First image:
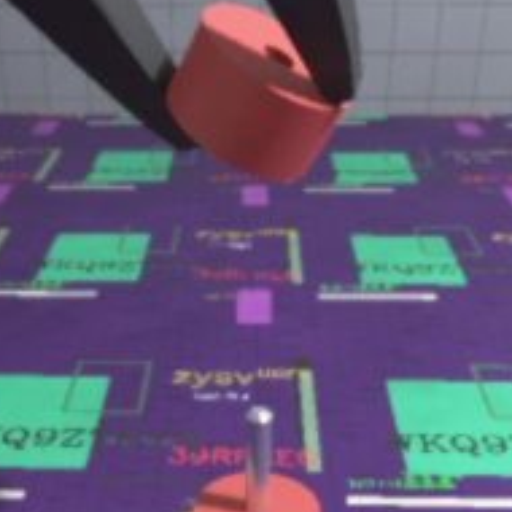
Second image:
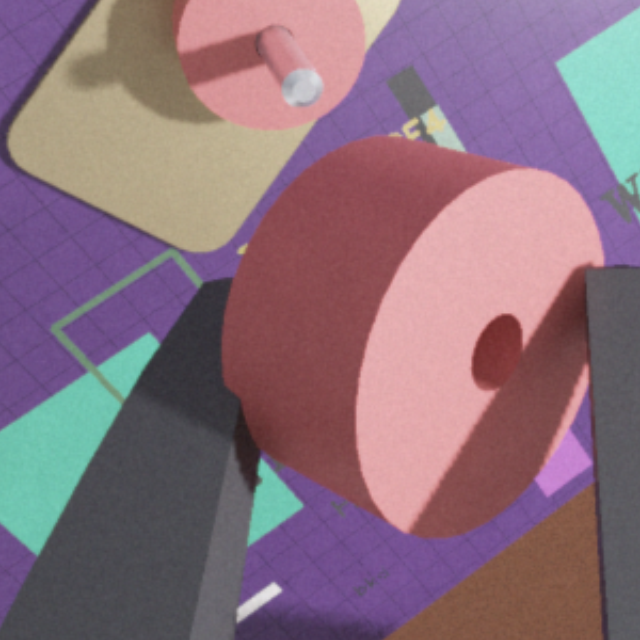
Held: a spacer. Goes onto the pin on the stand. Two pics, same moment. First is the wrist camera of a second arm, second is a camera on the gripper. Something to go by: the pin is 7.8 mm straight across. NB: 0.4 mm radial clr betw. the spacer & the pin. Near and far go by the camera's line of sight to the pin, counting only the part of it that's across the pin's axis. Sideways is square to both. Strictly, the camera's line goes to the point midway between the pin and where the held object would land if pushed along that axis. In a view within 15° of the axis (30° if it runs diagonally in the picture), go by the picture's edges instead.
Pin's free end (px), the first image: (258, 410)
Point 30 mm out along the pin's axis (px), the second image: (335, 142)
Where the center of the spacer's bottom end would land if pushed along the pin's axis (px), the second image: (267, 101)
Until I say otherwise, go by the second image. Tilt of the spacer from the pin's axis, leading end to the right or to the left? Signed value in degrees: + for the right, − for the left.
-29
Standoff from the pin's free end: 81.3 mm
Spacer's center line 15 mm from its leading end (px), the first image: (267, 77)
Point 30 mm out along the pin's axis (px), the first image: (260, 318)
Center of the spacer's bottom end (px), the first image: (238, 129)
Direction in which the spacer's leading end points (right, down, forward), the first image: [-0.45, 0.62, 0.65]
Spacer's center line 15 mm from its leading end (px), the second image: (457, 336)
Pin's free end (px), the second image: (304, 91)
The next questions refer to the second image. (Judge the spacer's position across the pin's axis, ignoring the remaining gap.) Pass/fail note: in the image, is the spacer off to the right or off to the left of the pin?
Off to the left
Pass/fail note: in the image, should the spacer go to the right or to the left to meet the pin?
To the right
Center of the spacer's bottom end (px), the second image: (364, 300)
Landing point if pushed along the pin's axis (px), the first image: (236, 406)
